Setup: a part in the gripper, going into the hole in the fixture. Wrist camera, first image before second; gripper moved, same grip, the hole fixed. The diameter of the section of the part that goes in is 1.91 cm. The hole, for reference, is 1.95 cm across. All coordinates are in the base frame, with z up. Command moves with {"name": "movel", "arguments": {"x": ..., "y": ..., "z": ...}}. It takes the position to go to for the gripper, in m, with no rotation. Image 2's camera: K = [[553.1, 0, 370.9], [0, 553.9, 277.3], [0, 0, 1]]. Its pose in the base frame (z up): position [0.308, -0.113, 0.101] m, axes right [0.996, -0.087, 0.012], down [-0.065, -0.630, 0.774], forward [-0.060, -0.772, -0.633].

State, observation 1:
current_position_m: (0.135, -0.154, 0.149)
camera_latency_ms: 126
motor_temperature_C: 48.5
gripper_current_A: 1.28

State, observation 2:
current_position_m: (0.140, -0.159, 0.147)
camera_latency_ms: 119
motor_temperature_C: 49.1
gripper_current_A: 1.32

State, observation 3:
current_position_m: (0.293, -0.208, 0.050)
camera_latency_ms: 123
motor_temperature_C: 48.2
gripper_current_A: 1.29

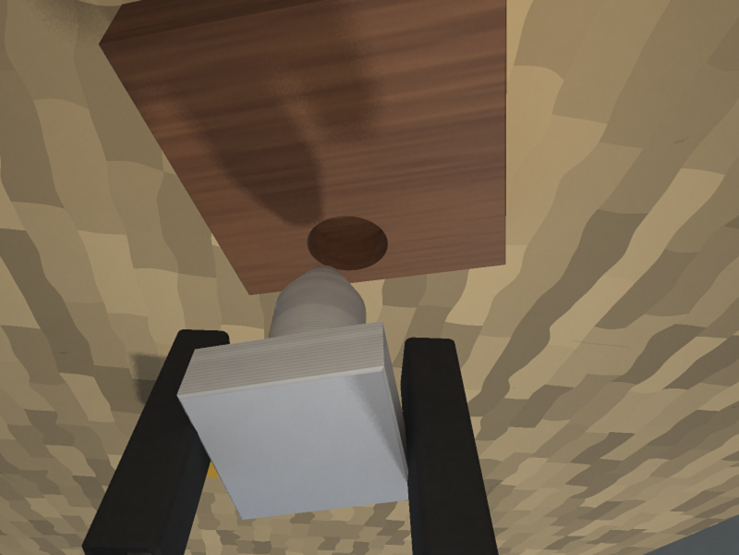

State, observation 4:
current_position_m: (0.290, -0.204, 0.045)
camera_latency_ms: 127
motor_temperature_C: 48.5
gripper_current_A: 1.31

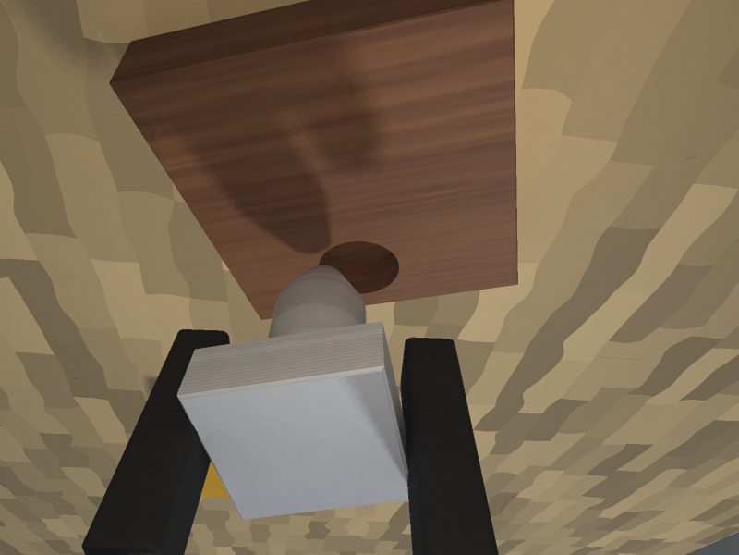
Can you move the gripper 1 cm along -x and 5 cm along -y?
{"name": "movel", "arguments": {"x": 0.280, "y": -0.254, "z": 0.045}}
